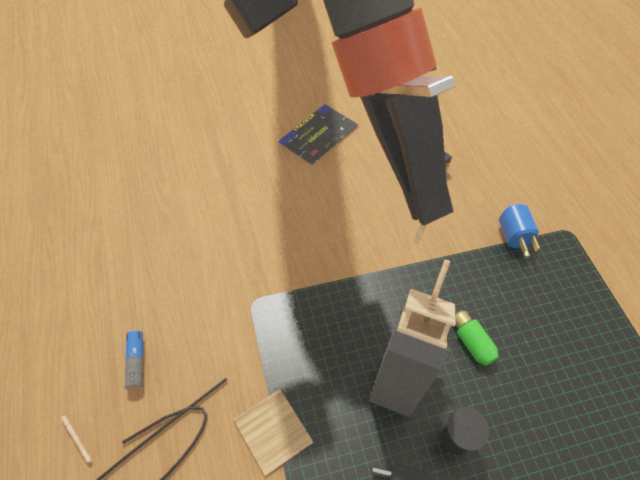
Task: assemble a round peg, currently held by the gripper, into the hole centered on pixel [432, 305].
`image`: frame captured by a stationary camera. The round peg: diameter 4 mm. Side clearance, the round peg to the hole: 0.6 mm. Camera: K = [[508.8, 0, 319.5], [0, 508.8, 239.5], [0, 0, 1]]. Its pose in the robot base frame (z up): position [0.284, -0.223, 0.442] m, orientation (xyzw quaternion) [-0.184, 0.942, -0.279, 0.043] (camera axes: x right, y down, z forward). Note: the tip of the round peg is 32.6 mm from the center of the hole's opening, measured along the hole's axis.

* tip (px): [415, 243]
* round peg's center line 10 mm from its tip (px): [420, 231]
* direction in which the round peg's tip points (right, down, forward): [-0.32, 0.88, 0.35]
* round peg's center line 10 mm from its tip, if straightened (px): [419, 230]
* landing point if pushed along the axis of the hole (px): [401, 285]
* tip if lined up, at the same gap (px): [448, 260]

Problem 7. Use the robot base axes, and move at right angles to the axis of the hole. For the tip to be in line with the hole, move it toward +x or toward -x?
-x

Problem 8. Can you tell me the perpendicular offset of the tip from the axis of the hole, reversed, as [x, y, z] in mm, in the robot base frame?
[-24.4, 15.4, 15.9]

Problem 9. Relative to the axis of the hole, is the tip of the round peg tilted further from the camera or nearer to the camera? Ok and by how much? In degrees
Unclear from this view: somewhere between 18 degrees nearer and 23 degrees further. A closer look or another angle would help.

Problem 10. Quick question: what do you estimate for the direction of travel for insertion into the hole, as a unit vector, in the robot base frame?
[0.00, 0.72, -0.70]

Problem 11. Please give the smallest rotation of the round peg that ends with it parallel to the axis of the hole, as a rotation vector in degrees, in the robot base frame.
[7, 3, 3]

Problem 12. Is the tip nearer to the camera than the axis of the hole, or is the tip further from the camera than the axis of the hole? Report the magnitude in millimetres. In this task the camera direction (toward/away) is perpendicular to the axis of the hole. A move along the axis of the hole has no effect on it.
Can't tell exactly from this view: probably between 16.0 mm further and 27.0 mm further. I'd look again from closer, or from another side.
